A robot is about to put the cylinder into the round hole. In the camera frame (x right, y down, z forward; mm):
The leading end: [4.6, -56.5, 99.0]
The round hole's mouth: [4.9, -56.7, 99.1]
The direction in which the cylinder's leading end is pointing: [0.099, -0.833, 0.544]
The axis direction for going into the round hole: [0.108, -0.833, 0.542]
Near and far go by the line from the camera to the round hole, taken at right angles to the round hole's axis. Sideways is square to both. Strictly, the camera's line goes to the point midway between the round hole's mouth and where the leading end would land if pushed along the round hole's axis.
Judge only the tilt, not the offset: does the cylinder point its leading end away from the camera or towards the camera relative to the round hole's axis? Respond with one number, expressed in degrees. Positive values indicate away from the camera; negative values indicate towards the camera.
0
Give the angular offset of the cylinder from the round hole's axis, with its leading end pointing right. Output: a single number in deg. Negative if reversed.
-1
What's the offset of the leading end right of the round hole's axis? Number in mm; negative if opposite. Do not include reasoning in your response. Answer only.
-0.3
